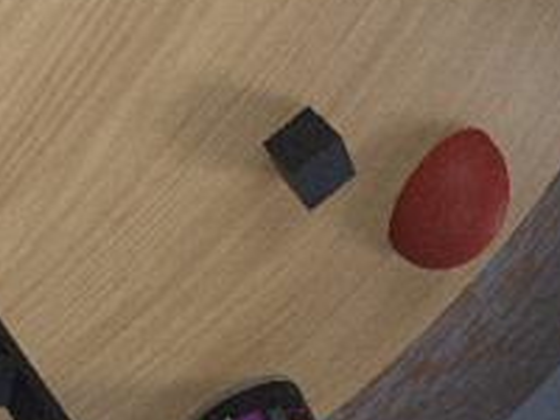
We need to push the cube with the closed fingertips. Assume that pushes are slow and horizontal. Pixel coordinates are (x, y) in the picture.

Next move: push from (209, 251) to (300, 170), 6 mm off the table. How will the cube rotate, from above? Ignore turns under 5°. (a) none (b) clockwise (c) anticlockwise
c
